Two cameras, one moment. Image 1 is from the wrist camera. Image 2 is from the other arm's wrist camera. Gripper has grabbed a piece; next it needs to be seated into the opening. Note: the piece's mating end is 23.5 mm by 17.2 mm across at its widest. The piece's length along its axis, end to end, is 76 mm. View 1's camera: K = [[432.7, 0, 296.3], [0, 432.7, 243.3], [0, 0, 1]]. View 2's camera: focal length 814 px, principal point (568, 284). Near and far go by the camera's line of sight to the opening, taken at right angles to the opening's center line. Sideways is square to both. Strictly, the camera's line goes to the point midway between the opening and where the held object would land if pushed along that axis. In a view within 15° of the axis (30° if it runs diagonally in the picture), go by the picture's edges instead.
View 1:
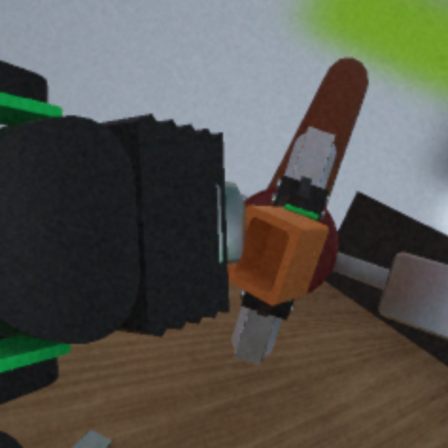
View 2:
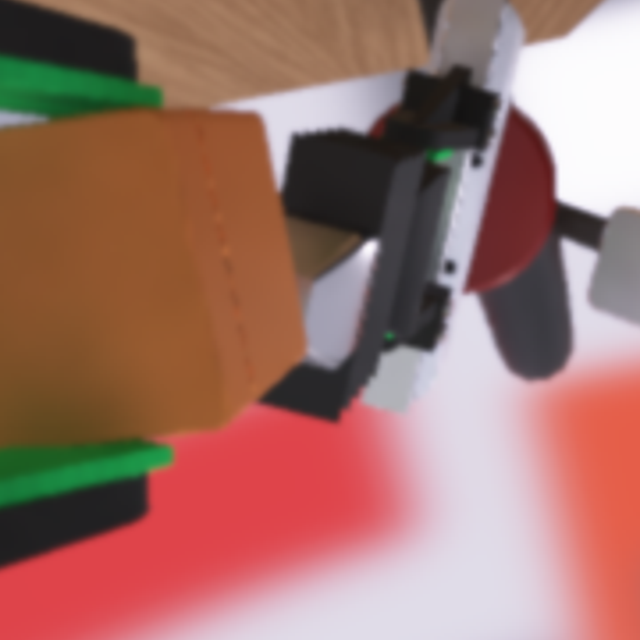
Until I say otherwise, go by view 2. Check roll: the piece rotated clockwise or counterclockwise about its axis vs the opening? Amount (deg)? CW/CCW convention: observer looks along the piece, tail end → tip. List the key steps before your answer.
Across its tip, its midline runs from (253, 300) to (306, 315)
Matched to the opening, that would run from (253, 310) to (306, 304)
So it's rolled about 22° counterclockwise
So: counterclockwise, 22 degrees

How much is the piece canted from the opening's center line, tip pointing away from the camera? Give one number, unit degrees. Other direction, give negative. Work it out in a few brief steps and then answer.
Tip at (280, 307)
50 mm back along its center line: (368, 249)
If it were straight, that would be at (361, 253)
The difference has a component of 8.1 px toward the camera
At about 4.6 px/mm, that's 8.1 / 4.6 = 1.8 mm
Its tail end leans asin(1.8 / 50) = 2° that way, so its tip points away from the camera
So: +2

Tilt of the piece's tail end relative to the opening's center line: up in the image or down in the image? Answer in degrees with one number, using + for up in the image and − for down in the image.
0

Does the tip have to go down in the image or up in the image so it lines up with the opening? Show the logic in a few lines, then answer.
Tip at (280, 307), opening at (188, 248)
Gap along the axis ≈ 22.7 mm
Pushed straight in, it lands at (216, 350)
Its miss has a component of 103.5 px down in the image
Scale that way ≈ 8.26 px/mm
Offset = 103.5 / 8.26 = 12.5 mm
So: up
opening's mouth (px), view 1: (261, 254)
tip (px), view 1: (235, 222)
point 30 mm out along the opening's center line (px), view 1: (206, 261)
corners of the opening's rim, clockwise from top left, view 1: (251, 215), (291, 233), (270, 295), (233, 274)
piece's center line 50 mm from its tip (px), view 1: (96, 229)
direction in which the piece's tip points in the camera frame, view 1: [0.46, -0.07, 0.89]
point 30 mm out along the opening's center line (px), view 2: (275, 218)
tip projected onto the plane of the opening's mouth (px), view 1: (273, 222)

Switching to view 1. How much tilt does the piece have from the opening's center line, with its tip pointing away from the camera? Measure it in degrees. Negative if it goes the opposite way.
+1

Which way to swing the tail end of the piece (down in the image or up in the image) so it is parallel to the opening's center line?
up

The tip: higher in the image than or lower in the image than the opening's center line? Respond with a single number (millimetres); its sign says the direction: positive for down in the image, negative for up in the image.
-11.4
